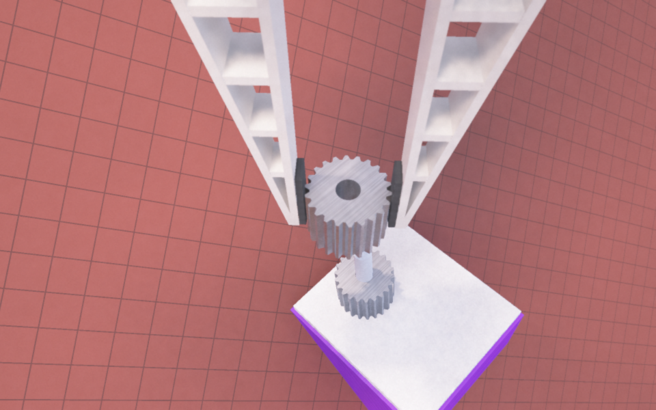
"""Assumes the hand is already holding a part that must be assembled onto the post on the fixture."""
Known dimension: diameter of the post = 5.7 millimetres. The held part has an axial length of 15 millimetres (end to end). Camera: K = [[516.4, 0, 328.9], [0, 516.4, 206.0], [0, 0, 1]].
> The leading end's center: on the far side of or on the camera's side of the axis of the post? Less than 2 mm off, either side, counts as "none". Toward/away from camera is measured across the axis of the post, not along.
camera's side

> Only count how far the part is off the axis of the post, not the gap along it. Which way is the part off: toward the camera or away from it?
Toward the camera, 7.1 mm.
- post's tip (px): [362, 250]
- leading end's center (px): [347, 224]
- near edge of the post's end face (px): [362, 256]
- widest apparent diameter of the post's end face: 12 px
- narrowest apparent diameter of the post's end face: 11 px
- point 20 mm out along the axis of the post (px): [359, 215]
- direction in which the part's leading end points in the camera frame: [0.01, 0.55, 0.84]

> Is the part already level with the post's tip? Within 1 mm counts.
no
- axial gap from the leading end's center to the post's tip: 27.4 mm
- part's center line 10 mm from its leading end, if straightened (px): [344, 202]
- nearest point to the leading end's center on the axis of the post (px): [358, 199]
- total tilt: 5°
